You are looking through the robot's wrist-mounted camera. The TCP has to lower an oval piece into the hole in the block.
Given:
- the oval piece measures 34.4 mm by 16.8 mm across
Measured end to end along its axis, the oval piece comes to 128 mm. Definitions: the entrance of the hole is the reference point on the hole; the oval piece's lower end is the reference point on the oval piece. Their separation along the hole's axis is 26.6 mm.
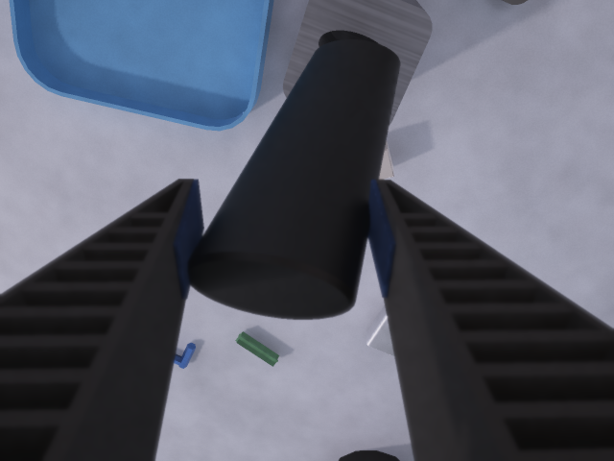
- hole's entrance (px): (355, 54)
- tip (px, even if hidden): (356, 60)
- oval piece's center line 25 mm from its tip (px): (346, 85)
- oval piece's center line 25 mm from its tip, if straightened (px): (354, 75)
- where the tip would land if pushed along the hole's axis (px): (357, 48)

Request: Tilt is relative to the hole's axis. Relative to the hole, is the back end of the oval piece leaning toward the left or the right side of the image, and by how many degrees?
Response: Toward the left side, 6 degrees

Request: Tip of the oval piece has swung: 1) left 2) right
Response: 2

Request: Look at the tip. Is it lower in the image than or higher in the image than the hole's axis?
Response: higher

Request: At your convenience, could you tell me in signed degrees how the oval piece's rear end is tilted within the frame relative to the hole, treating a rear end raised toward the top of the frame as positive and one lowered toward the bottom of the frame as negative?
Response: -8°

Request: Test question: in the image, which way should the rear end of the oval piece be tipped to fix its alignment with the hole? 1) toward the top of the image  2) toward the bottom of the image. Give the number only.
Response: 1

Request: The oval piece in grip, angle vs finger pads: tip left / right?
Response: right

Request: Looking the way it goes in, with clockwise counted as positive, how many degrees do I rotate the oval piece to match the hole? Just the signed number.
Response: +17

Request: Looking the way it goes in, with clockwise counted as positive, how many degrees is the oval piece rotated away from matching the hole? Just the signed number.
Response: -17
